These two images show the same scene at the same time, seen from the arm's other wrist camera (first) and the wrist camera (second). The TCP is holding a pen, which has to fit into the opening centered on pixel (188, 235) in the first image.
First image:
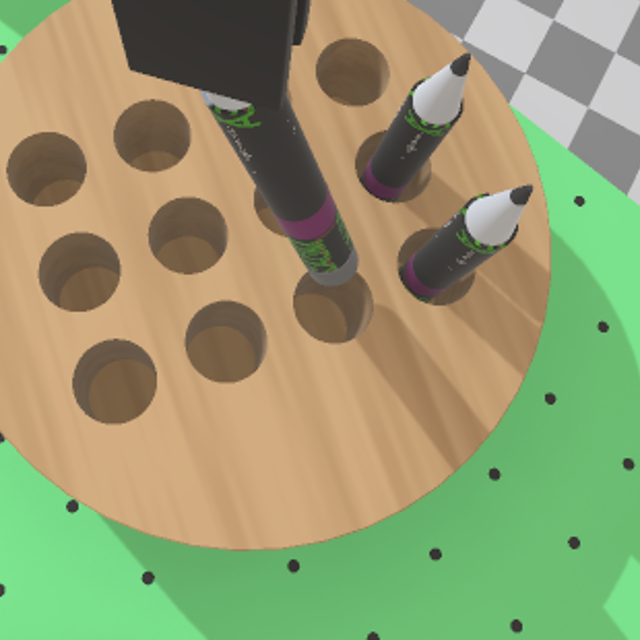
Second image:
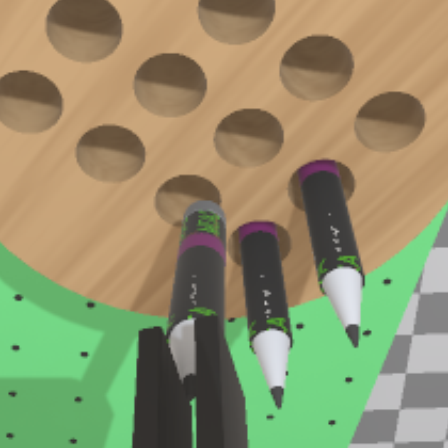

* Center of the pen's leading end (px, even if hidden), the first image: (333, 263)
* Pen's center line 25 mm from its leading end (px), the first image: (309, 217)
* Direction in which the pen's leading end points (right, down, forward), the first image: [0.27, 0.41, 0.87]
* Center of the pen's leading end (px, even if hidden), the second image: (204, 219)
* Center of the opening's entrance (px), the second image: (170, 85)
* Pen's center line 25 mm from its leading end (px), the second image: (202, 251)
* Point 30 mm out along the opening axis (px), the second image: (170, 154)
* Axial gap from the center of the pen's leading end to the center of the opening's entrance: 14 mm
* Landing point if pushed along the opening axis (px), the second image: (202, 187)
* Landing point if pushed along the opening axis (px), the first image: (324, 277)
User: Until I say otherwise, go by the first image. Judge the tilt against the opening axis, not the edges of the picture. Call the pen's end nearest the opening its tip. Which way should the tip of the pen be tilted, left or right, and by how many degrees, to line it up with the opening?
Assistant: Left, 19 degrees
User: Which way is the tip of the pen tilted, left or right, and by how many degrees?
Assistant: Right, 19 degrees
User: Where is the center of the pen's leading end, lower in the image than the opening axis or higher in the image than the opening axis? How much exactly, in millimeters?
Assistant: 9 mm lower
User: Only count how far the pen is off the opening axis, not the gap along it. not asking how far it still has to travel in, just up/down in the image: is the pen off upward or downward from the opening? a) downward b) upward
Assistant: a
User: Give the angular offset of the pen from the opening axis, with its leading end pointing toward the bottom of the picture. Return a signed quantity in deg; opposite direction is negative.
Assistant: 8
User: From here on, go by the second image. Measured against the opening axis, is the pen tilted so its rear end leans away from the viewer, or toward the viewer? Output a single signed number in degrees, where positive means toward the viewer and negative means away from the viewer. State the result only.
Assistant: 20
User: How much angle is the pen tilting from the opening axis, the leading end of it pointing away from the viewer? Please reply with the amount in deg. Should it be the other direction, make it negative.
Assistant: 20
